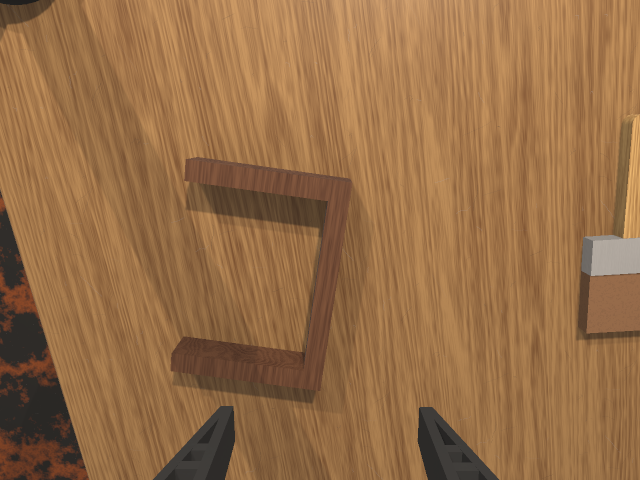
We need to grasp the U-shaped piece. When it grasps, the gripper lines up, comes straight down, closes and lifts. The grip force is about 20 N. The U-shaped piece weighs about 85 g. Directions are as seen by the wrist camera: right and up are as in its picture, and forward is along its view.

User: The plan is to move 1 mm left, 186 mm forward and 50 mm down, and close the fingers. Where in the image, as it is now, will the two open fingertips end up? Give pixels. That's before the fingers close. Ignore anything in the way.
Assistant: [276, 394] and [366, 394]

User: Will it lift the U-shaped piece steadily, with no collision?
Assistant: No.

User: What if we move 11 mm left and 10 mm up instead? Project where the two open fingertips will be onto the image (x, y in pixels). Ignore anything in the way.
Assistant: [205, 396] and [389, 397]

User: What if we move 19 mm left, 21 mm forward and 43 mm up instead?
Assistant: [199, 302] and [364, 302]
